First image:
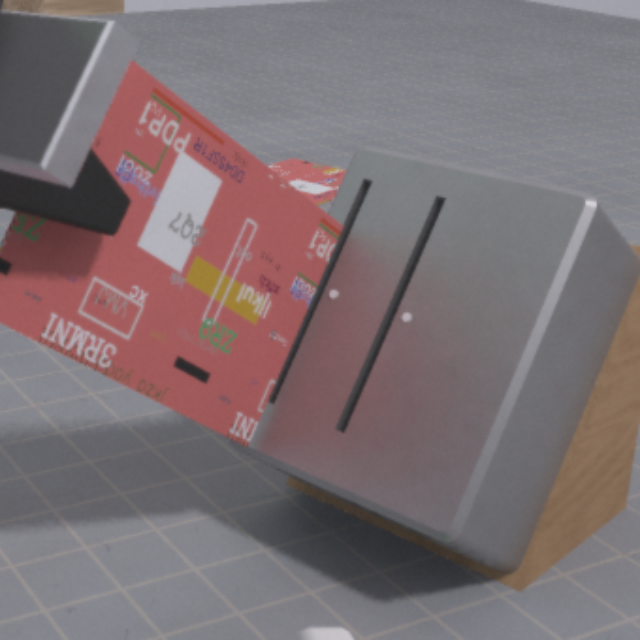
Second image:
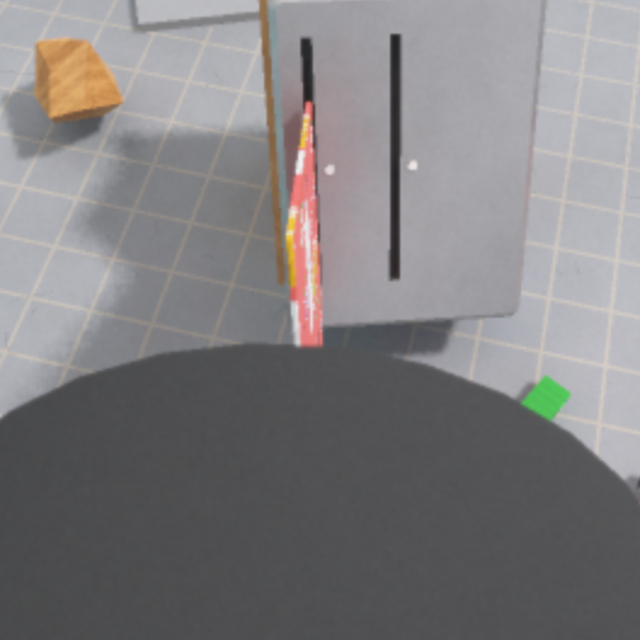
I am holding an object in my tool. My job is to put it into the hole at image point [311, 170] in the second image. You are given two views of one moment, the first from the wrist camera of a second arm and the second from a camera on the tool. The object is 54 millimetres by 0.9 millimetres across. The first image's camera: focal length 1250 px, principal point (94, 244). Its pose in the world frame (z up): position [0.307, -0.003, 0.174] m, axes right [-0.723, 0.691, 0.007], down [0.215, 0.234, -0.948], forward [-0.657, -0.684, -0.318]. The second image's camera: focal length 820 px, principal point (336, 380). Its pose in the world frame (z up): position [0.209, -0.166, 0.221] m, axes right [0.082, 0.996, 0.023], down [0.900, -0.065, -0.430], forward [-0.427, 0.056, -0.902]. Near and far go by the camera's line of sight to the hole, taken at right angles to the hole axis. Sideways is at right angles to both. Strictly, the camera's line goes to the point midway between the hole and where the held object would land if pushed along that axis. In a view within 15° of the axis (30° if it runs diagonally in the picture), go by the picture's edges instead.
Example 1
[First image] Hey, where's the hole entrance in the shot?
(319, 289)
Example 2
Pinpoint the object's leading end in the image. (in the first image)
(295, 335)
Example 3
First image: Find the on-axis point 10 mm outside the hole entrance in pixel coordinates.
(298, 274)
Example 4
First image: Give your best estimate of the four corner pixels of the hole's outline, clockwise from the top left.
(363, 178), (372, 180), (273, 404), (265, 400)
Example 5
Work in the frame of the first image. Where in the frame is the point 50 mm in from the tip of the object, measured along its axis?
(159, 248)
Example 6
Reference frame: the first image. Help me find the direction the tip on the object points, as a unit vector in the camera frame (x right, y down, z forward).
[0.64, 0.39, 0.66]
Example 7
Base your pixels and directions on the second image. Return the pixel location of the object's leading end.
(315, 223)
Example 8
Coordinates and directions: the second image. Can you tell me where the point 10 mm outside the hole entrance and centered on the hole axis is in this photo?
(314, 182)
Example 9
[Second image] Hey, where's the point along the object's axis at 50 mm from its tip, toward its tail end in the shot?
(309, 315)
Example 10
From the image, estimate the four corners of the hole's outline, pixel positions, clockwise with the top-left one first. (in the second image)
(300, 37), (311, 37), (321, 284), (311, 285)
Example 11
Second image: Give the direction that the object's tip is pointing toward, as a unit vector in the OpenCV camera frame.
[0.00, -0.49, 0.87]
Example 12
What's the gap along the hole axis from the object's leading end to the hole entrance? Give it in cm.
0.18 cm
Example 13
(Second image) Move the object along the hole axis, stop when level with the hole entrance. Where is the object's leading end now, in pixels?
(314, 221)
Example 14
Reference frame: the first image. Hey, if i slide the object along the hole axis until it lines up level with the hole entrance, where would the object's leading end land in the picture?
(298, 337)
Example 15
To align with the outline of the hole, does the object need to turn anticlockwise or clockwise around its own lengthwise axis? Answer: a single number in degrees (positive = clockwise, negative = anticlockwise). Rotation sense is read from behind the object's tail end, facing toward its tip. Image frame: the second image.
1
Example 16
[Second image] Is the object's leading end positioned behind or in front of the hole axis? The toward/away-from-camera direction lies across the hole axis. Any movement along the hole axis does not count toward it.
behind
